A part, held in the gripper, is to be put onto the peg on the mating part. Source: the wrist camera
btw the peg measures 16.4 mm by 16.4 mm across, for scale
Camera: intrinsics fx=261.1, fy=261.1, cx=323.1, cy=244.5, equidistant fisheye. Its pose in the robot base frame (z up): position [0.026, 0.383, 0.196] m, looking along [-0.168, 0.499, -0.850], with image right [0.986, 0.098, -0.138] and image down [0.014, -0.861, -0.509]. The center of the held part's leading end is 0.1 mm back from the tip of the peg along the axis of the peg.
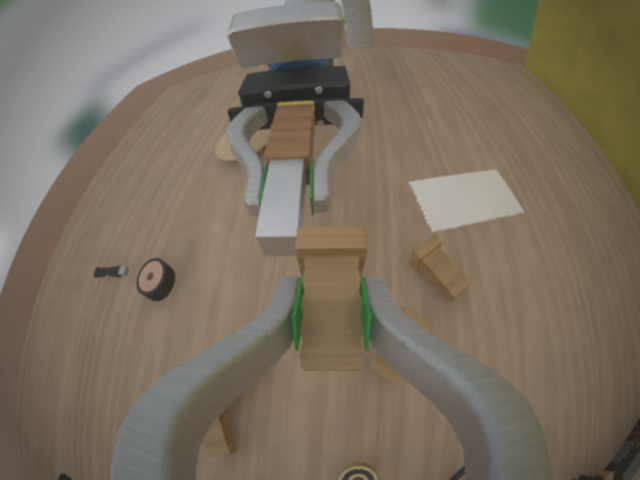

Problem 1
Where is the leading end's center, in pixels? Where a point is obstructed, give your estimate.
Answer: [331, 243]

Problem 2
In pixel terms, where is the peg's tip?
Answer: [279, 247]

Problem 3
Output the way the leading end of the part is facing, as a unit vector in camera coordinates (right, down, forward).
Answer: [0.01, -0.87, 0.50]

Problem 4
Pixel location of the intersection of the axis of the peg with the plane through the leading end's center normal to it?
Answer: [279, 247]

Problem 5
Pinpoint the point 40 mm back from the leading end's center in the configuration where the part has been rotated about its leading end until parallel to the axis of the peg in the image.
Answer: [331, 347]

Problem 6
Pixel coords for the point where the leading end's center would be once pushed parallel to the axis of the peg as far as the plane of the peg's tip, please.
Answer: [331, 243]

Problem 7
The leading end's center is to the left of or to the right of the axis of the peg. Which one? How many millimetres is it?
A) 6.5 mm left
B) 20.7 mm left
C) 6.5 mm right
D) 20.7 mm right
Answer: D

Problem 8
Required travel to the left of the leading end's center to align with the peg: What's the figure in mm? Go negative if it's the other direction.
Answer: 20.7

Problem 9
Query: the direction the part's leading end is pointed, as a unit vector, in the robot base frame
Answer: [-0.09, 1.00, 0.01]

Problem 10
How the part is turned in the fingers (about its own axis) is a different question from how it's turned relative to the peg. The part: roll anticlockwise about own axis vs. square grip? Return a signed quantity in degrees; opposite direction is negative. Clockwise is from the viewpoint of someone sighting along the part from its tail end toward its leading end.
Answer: 0

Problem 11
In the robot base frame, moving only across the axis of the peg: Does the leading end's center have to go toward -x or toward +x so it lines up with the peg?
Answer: -x

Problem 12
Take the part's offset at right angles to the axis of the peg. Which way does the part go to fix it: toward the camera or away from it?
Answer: Away from the camera, 5.4 mm.

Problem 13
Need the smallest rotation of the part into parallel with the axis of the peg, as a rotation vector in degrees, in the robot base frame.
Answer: [0, 0, 0]

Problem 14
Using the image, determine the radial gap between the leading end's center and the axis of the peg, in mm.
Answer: 21.4 mm
